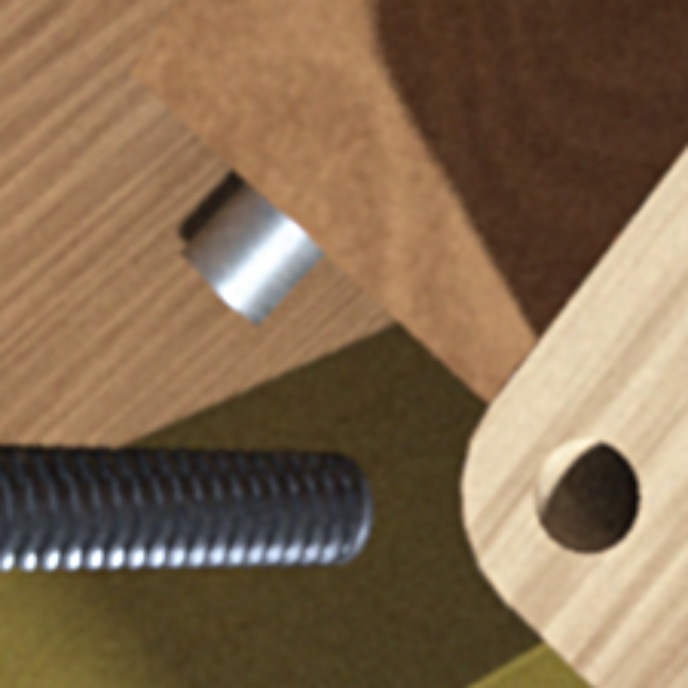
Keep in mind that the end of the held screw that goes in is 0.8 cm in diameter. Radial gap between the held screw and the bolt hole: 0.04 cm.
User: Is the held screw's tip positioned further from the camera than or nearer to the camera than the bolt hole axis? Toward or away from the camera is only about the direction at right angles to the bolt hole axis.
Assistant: further
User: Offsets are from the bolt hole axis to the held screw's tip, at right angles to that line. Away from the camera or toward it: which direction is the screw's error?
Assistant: Away from the camera.
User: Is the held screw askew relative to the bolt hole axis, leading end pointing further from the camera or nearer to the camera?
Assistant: nearer
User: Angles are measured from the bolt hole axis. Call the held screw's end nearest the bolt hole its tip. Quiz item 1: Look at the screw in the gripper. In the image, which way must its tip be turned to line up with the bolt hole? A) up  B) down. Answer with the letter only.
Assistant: A
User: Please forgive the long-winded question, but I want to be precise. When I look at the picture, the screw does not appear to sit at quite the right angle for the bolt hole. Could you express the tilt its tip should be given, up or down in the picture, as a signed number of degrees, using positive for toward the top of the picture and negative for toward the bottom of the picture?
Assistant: +2°
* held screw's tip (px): x=338, y=508
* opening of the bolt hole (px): x=586, y=496
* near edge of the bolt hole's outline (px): x=641, y=493
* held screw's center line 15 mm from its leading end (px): x=162, y=507
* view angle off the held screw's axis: 49°
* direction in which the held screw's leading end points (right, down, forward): [0.82, 0.03, 0.58]
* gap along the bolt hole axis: 25.1 mm
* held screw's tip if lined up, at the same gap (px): x=430, y=504
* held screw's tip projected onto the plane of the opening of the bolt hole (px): x=501, y=500
